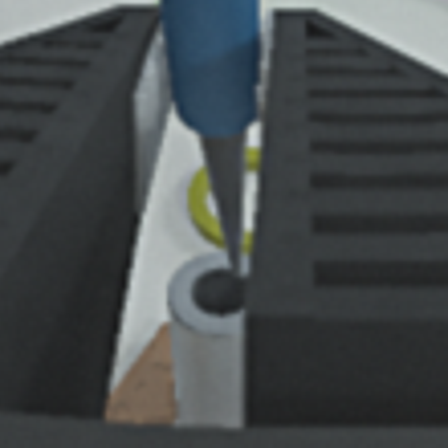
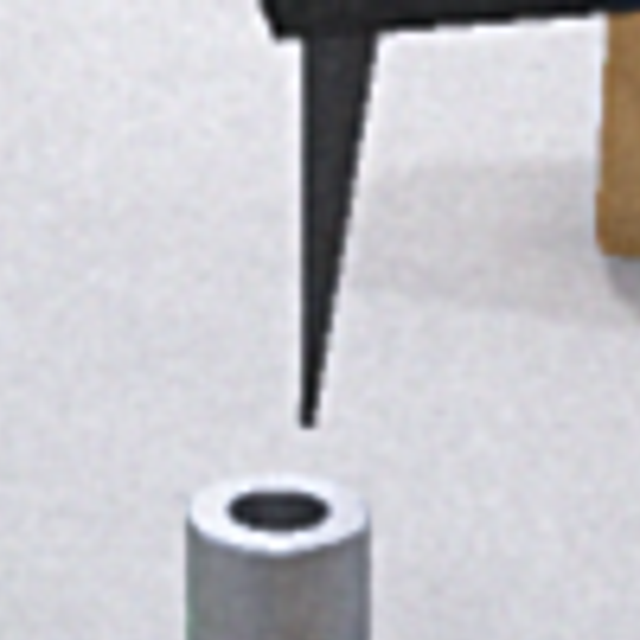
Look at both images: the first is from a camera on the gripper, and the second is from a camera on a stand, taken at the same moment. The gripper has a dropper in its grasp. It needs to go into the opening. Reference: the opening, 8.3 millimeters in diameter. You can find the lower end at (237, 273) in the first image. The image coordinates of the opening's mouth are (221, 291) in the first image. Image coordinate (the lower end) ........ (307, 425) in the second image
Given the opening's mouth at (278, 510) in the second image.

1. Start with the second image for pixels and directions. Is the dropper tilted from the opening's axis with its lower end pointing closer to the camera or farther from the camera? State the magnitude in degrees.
Farther, 3°

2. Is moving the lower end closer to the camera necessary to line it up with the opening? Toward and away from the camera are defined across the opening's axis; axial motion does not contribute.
Yes

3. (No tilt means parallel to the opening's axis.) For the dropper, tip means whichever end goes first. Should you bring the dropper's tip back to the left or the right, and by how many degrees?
The right, 4°

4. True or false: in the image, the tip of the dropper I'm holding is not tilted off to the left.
False

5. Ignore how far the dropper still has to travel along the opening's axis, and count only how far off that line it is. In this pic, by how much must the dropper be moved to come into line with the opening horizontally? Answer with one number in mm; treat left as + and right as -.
+2.2 mm

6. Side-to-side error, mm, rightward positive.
2.2 mm

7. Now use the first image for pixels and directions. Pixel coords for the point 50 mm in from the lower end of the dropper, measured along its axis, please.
(211, 16)

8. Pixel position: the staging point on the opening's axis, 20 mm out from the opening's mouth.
(217, 198)

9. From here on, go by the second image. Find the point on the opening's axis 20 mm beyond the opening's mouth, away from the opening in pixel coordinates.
(279, 262)

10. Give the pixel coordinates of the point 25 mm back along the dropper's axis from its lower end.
(333, 115)

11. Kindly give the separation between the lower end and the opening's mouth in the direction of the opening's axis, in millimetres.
6.4 mm

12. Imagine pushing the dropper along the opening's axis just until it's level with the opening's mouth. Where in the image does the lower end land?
(306, 502)

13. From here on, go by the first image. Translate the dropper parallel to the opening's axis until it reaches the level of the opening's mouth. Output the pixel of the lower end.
(237, 301)

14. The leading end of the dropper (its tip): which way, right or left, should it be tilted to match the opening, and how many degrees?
Left, 2°

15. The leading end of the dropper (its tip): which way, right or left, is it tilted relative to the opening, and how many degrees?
Right, 2°
